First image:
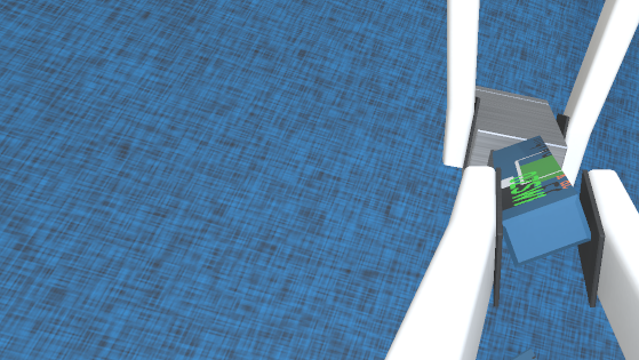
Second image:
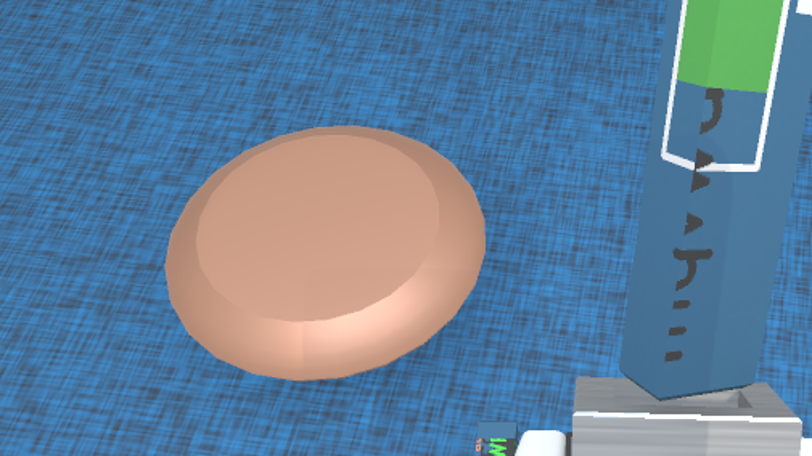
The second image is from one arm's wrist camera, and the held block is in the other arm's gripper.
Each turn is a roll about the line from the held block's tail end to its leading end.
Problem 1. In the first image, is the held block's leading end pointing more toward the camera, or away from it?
Away

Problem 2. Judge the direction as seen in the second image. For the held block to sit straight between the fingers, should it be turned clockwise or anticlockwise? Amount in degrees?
Clockwise, 22°
